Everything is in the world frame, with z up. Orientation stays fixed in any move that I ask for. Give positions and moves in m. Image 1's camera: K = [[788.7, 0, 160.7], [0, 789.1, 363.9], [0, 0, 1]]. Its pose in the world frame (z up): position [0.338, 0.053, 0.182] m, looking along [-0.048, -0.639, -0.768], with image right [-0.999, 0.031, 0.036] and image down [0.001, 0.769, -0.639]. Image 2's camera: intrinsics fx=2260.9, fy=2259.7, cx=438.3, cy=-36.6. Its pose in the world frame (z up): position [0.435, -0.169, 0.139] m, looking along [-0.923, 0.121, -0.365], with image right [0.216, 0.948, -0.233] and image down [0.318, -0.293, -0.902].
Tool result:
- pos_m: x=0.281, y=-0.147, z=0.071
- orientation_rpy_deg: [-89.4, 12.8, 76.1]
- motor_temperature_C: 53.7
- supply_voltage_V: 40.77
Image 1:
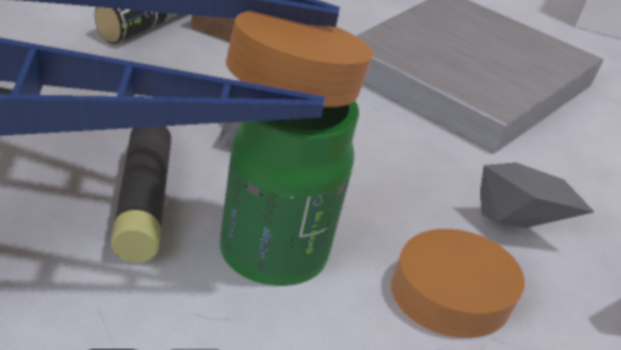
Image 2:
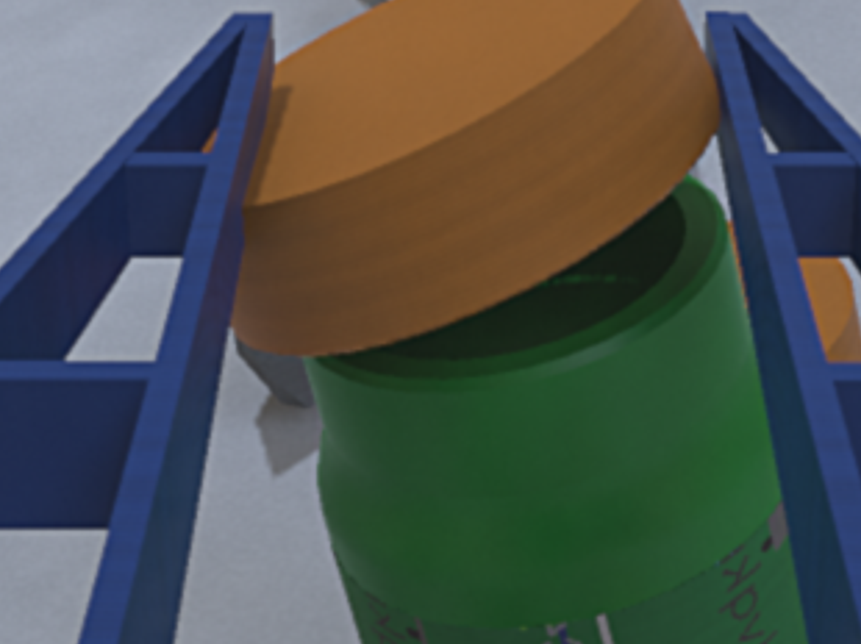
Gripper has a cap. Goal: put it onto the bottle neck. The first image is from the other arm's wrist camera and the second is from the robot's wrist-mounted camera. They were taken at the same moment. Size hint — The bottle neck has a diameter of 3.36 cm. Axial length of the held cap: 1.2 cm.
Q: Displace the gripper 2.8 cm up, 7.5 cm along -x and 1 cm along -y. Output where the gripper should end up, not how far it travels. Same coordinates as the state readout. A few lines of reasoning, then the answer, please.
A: Now at x=0.281, y=-0.147, z=0.071
Move by x=-0.075, y=-0.010, z=0.028
x: 0.281 - 0.075 = 0.206
y: -0.147 - 0.010 = -0.157
z: 0.071 + 0.028 = 0.099
Answer: x=0.206, y=-0.157, z=0.099
